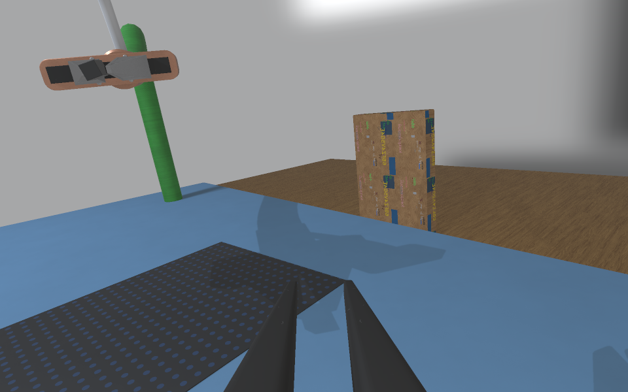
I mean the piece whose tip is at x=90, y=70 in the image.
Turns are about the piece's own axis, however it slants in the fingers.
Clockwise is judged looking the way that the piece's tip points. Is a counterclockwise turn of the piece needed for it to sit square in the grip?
yes

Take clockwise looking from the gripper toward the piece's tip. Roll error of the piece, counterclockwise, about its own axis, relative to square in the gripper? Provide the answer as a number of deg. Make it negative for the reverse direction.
-15

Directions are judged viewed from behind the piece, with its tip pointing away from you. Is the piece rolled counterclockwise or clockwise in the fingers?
clockwise
